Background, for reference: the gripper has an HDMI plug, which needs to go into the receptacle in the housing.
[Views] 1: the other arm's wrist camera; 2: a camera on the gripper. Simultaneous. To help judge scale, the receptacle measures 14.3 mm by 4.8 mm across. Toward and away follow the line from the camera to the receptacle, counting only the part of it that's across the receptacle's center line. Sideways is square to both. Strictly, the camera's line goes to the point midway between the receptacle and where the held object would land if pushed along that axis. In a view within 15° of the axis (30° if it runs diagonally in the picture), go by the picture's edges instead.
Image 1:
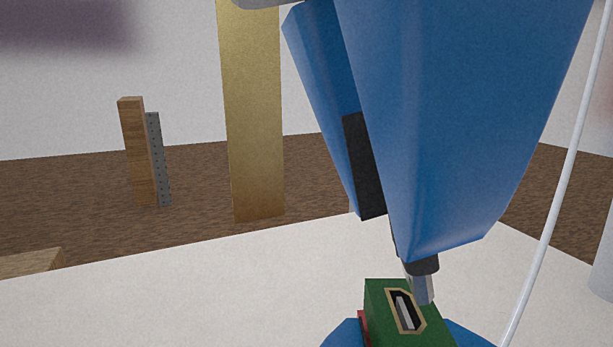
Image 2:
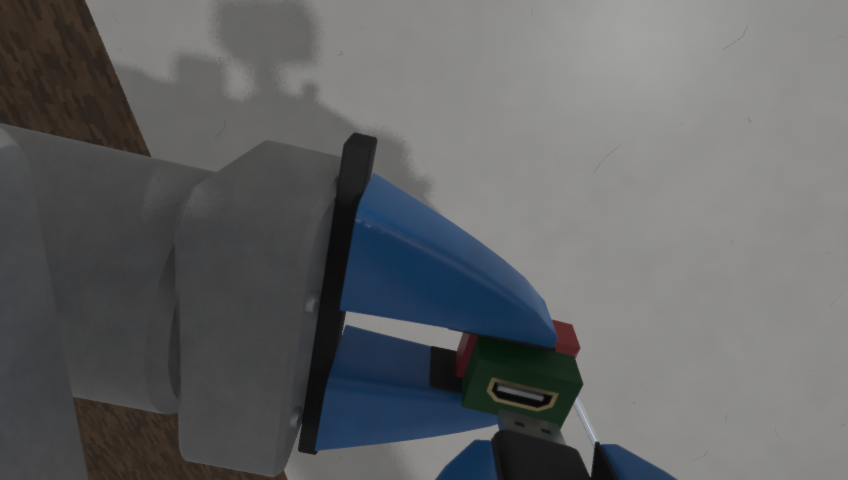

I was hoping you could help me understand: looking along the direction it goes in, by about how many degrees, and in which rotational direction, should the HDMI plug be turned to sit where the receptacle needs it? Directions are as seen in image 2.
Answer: 2° counterclockwise

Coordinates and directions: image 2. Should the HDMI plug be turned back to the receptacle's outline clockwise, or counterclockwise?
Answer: counterclockwise

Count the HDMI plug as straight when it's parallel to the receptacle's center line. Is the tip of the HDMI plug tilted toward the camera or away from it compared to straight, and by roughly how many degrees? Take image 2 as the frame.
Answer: Away from the camera, 11°

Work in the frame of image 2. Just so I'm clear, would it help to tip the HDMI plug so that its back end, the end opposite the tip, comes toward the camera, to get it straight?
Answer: No

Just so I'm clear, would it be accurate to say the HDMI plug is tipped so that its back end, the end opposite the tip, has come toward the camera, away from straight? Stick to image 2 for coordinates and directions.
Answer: Yes

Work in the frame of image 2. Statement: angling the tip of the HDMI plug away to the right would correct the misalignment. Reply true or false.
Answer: true

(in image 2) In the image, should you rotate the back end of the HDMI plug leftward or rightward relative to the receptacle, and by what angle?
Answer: Leftward, 6°

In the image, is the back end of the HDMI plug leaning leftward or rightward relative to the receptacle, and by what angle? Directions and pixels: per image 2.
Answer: Rightward, 6°

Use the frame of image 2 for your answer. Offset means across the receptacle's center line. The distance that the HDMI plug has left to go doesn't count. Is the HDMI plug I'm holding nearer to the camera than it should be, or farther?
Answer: It's farther than it should be.
